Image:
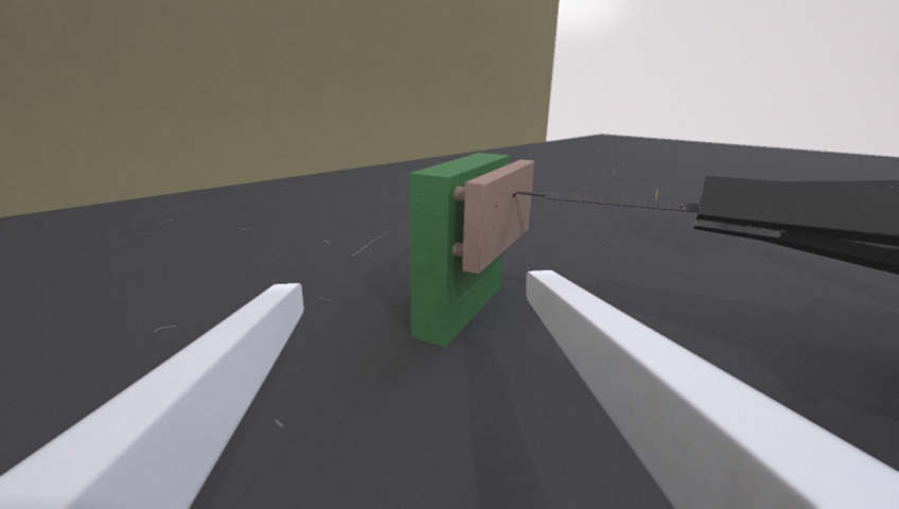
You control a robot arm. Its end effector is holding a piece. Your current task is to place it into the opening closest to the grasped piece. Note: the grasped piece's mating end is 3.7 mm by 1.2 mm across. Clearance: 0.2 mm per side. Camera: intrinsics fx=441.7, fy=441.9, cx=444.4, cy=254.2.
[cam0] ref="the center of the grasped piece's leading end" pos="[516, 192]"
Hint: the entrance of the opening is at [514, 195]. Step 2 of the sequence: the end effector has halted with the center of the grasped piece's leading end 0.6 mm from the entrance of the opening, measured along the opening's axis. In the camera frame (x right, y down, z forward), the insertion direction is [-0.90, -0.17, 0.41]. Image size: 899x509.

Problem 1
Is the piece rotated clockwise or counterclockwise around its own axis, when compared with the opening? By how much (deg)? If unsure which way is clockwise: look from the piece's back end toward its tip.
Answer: Can't tell exactly from this view: somewhere between 28 degrees clockwise and 25 degrees counterclockwise. A closer look or another angle would help.

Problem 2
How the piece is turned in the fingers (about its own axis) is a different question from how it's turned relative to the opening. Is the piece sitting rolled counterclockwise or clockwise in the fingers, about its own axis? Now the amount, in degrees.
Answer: Unclear from this view: probably between 0 degrees and 53 degrees counterclockwise. I'd look again from closer, or from another side.

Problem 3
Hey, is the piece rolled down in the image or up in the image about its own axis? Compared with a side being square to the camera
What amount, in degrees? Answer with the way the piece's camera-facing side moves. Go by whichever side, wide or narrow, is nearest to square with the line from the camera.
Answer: Can't tell exactly from this view: probably between 32 degrees up and 21 degrees down. I'd look again from closer, or from another side.

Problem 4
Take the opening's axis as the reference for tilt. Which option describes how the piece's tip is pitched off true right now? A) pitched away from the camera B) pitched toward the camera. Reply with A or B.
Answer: B

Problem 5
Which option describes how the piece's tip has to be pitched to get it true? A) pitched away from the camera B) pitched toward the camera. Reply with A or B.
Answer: A

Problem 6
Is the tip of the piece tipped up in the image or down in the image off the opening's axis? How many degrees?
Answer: down, 2 degrees

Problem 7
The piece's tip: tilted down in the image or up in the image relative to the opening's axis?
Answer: down

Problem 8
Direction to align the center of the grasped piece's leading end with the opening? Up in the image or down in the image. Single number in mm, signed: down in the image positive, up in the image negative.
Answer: 1.3

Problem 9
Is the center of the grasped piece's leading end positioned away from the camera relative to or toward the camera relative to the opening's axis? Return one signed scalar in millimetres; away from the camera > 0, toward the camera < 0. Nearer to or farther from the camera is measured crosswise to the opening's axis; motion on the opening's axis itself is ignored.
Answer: 1.1

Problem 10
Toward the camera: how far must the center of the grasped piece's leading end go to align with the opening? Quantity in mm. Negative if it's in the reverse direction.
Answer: 1.1

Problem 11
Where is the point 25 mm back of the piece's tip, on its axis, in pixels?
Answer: [581, 198]

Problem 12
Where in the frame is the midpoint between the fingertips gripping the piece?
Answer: [699, 203]

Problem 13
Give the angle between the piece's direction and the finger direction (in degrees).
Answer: 9 degrees

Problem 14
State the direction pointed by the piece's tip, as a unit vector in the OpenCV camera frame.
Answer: [-0.93, -0.13, 0.34]

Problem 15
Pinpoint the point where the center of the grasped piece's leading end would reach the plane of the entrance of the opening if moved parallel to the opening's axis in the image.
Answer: [515, 192]

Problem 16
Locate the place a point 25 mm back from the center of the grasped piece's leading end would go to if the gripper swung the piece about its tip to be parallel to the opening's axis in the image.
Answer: [580, 199]
